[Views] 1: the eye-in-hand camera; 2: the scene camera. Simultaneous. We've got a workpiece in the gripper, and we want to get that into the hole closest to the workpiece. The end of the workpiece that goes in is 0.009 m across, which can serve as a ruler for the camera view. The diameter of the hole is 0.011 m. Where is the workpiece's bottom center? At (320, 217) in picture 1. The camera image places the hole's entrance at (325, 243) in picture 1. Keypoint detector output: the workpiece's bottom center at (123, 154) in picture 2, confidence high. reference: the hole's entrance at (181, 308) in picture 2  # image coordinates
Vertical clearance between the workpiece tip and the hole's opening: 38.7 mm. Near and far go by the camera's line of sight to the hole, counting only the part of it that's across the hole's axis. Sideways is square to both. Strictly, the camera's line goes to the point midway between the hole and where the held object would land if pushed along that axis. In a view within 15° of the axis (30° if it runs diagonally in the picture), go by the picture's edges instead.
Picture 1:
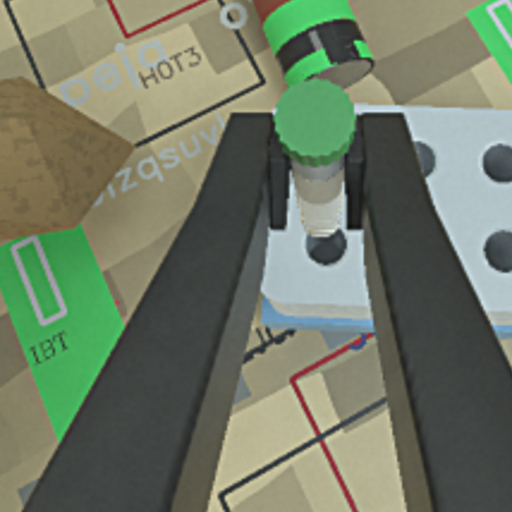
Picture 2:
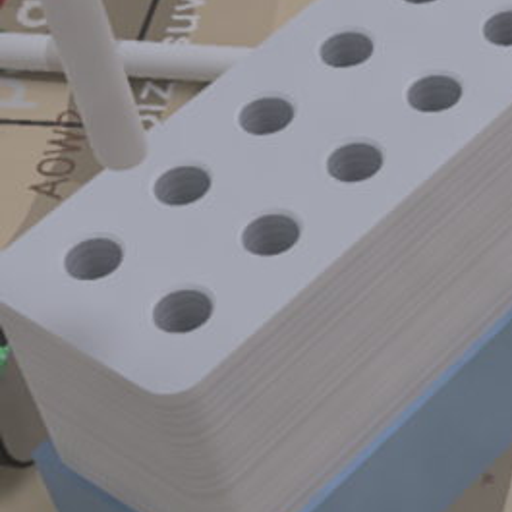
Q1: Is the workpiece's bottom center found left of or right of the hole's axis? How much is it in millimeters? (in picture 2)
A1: 0.7 mm left
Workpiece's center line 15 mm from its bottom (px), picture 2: (99, 85)
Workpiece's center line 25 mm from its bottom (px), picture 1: (319, 194)
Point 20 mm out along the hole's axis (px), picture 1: (325, 231)
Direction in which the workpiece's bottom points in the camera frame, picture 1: [0.00, 0.36, 0.93]
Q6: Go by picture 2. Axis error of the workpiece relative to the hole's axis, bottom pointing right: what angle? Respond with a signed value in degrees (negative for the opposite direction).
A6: 0
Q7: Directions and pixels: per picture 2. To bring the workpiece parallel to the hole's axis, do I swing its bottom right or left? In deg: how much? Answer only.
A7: 0°
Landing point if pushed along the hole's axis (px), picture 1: (322, 243)
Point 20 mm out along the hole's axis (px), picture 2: (154, 230)
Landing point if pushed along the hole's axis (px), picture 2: (178, 311)
